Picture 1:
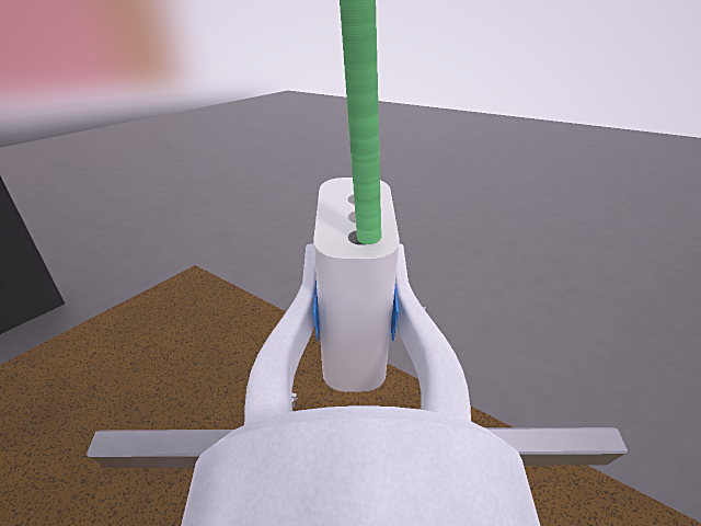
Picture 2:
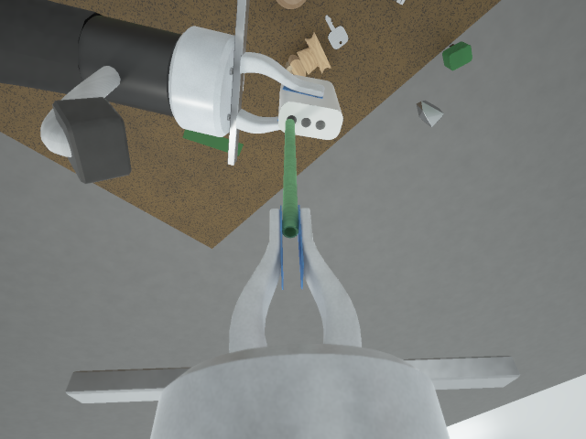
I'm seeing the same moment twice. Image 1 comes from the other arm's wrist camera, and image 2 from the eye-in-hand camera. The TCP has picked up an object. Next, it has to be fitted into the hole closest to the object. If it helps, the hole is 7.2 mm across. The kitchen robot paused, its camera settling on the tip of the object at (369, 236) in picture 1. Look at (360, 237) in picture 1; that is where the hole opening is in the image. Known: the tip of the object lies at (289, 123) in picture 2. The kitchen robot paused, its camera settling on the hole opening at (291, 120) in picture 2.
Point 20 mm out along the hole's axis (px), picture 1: (362, 169)
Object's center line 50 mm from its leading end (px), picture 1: (358, 25)
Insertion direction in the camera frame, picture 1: [0.00, 0.78, 0.63]
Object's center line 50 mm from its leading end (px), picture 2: (290, 153)
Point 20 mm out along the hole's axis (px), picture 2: (291, 132)
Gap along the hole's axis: 0.7 mm
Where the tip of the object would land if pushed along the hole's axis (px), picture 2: (289, 122)
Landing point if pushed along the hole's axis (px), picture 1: (369, 238)
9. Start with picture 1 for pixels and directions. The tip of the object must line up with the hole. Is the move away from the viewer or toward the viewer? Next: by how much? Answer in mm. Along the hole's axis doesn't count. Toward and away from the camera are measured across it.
Away, 0.6 mm
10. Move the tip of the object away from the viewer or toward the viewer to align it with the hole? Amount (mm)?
Away, 0.6 mm
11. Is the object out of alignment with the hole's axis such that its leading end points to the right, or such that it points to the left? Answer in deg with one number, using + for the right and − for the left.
+4
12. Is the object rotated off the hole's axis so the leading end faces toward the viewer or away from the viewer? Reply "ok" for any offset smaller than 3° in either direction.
ok
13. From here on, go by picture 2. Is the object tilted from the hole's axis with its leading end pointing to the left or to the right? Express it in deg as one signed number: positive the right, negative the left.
0
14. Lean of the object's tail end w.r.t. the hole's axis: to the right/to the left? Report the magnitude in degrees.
0°
